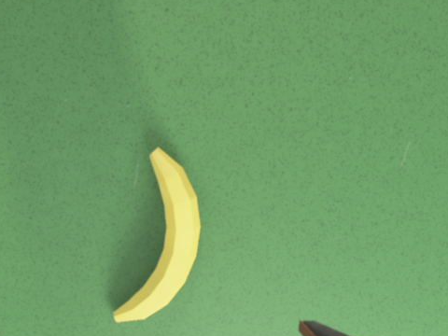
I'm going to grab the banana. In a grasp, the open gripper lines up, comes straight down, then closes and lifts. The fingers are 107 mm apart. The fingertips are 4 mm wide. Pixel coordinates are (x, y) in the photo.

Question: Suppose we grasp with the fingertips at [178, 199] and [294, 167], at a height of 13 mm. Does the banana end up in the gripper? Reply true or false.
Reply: false
